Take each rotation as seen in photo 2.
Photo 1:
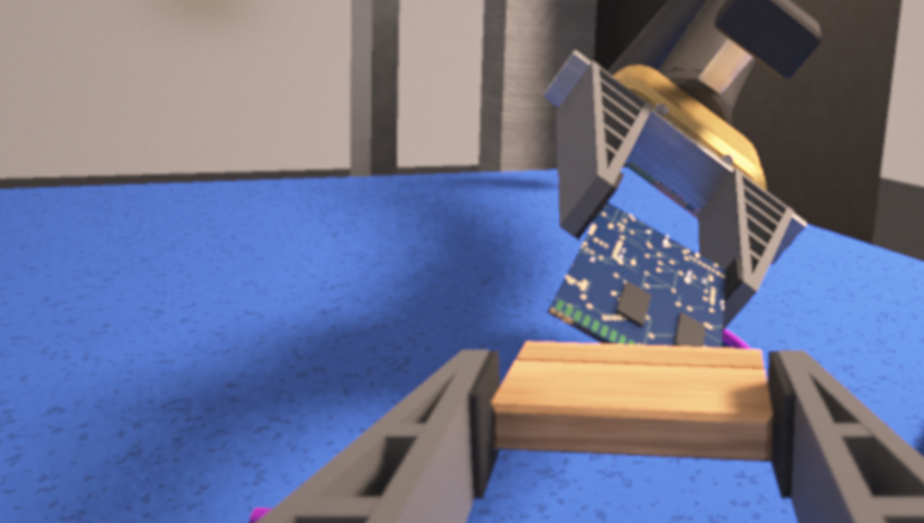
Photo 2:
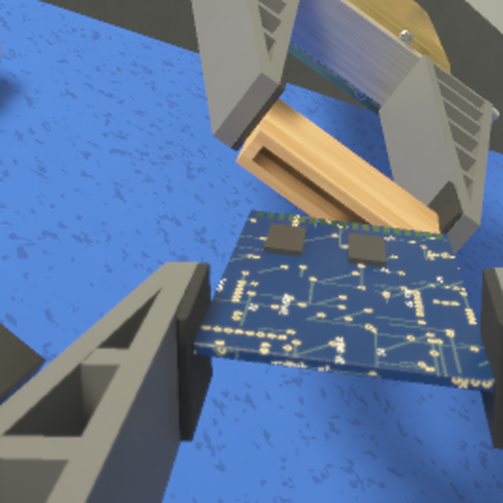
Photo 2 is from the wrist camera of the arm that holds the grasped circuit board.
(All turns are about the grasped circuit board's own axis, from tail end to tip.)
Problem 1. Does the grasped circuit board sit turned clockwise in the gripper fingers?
Yes
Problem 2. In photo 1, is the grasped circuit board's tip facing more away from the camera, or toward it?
Toward
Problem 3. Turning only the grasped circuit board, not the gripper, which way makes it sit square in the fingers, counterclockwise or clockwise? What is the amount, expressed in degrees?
Counterclockwise, 6°
